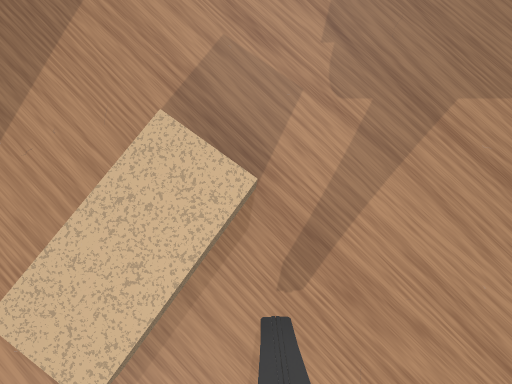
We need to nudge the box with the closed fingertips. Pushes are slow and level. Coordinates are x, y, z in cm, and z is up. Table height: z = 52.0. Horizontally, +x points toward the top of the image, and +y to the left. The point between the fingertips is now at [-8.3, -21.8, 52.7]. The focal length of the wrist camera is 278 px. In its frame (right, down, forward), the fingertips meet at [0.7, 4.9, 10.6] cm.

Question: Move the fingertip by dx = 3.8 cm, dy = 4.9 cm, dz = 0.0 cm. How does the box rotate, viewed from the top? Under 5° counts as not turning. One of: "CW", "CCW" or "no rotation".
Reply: CCW

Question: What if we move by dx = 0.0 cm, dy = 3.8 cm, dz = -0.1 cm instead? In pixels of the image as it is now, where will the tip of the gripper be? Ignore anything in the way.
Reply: [175, 321]

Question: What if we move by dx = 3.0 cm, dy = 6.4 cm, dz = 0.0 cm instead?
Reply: [110, 242]
